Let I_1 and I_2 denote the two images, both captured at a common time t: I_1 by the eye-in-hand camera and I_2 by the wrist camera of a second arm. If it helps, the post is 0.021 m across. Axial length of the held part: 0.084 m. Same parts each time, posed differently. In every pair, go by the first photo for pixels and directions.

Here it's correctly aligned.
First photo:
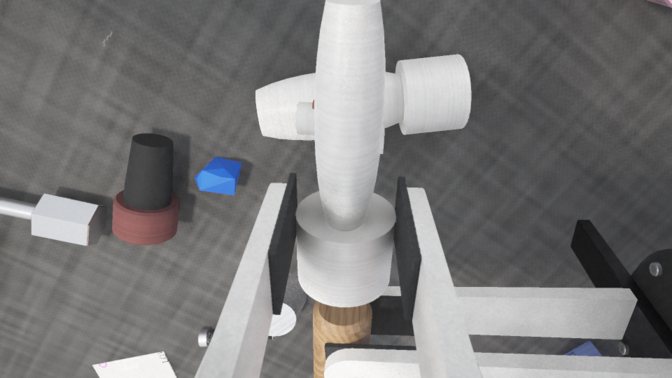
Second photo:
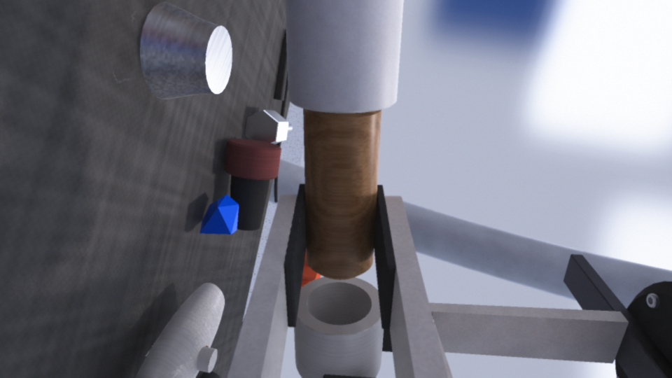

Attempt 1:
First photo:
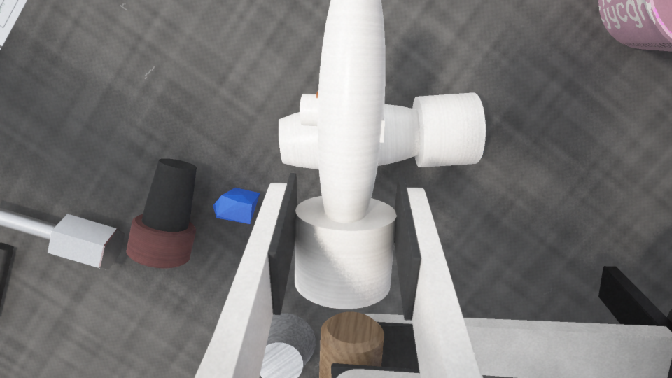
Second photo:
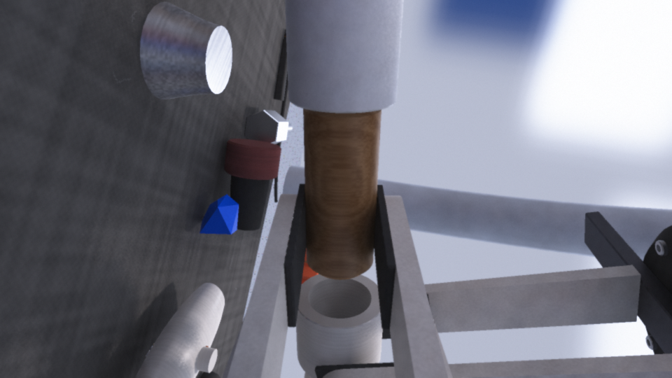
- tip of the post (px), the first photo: (352, 326)
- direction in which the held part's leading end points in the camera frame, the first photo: [-0.04, 0.95, 0.31]

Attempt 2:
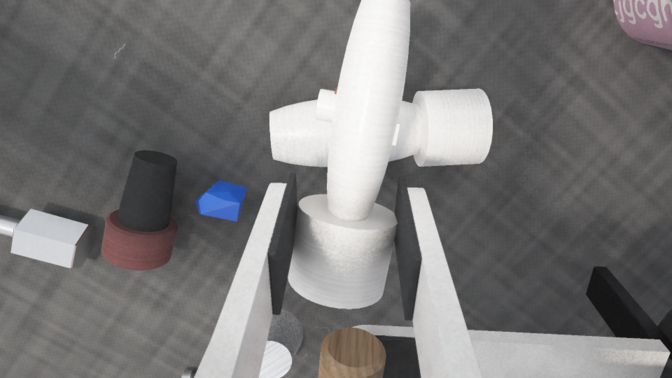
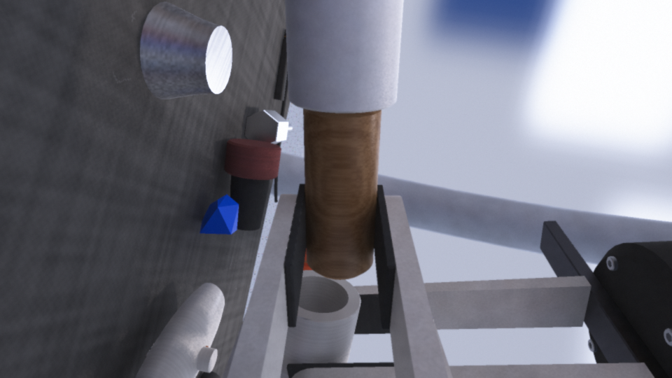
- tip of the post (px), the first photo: (353, 346)
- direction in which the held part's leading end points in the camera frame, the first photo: [-0.16, 0.95, 0.27]

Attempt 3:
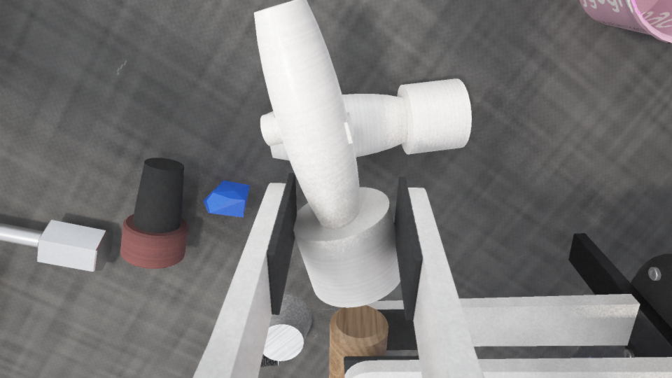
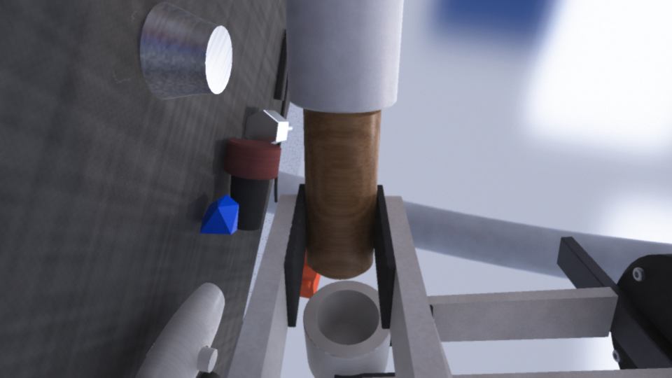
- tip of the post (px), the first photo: (359, 320)
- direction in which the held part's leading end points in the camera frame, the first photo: [0.25, 0.87, 0.43]

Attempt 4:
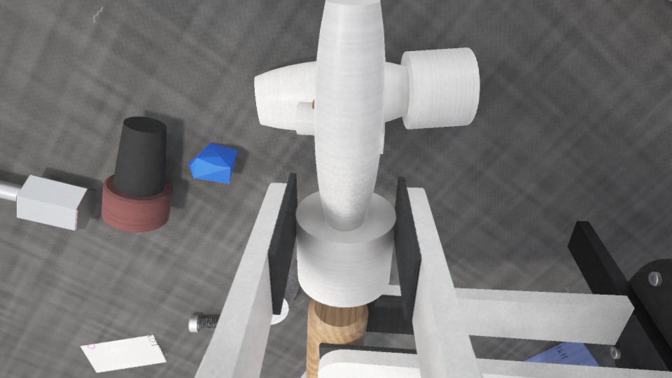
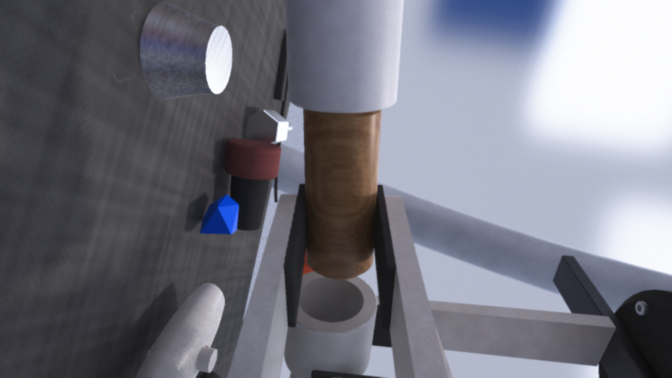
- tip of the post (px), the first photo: (338, 306)
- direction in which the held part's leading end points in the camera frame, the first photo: [-0.02, 0.86, 0.51]
